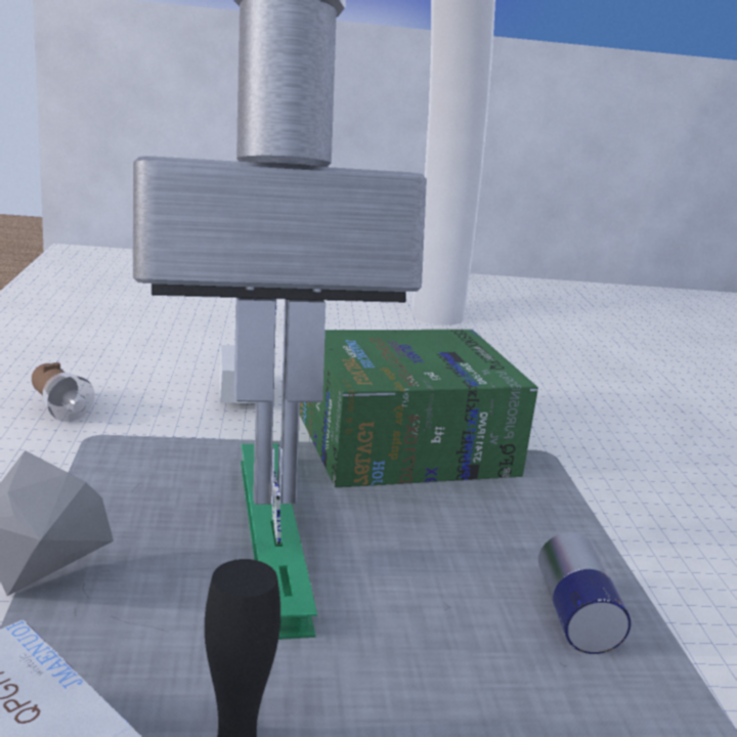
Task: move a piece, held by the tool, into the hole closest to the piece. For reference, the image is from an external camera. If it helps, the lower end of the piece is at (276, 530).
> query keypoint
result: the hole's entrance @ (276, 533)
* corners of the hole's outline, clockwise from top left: (270, 520), (278, 520), (283, 546), (275, 546)
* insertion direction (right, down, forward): [-0.09, 0.93, 0.36]
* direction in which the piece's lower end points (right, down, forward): [-0.02, 0.89, 0.46]
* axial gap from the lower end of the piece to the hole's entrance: 8.4 mm
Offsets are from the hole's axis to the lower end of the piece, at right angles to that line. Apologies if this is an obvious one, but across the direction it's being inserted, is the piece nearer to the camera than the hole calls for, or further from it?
nearer
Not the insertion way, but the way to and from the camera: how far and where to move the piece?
10.6 mm farther from the camera
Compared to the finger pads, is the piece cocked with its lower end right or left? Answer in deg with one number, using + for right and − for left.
5.0
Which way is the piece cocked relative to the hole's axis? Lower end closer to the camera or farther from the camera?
farther
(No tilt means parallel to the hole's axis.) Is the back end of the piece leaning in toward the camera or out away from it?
toward
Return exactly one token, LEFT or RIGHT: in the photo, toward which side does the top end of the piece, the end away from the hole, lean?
LEFT
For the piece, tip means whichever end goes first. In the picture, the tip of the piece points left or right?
right
